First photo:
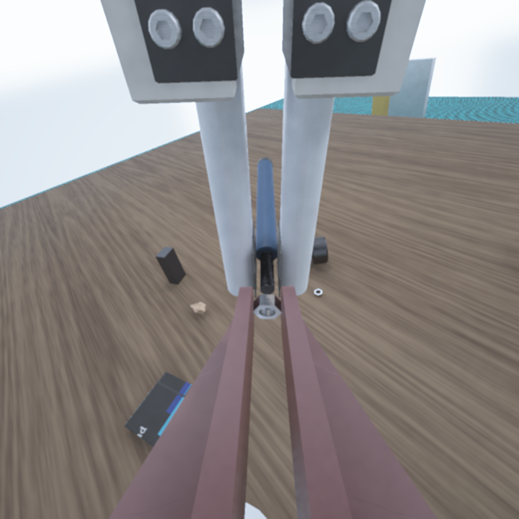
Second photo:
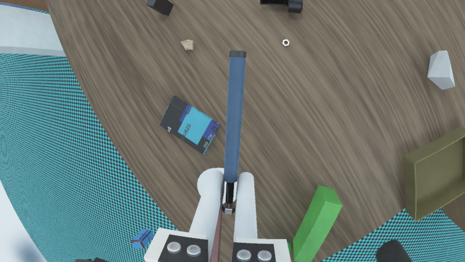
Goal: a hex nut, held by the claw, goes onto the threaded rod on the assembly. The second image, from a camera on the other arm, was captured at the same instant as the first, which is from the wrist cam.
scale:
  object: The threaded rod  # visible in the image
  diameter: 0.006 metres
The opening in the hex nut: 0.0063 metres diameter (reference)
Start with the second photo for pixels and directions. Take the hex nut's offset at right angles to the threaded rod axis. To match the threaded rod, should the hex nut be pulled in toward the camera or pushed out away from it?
Pulled in

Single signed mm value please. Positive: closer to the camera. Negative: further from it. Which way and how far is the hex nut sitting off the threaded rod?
-1.4

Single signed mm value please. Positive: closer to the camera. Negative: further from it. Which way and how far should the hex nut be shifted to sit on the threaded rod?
1.4
